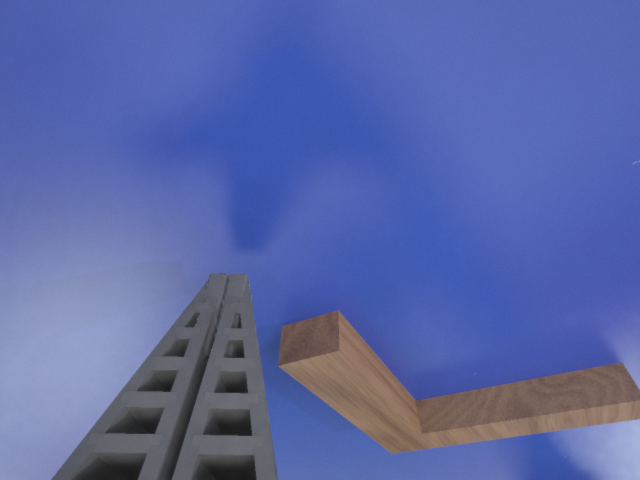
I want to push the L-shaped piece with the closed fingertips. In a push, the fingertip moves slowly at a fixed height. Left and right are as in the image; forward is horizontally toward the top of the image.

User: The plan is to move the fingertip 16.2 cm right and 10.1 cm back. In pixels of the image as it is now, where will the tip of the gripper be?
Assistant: (571, 411)

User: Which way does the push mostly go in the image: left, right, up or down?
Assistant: right

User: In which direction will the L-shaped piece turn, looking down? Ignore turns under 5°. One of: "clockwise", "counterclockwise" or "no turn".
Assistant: clockwise
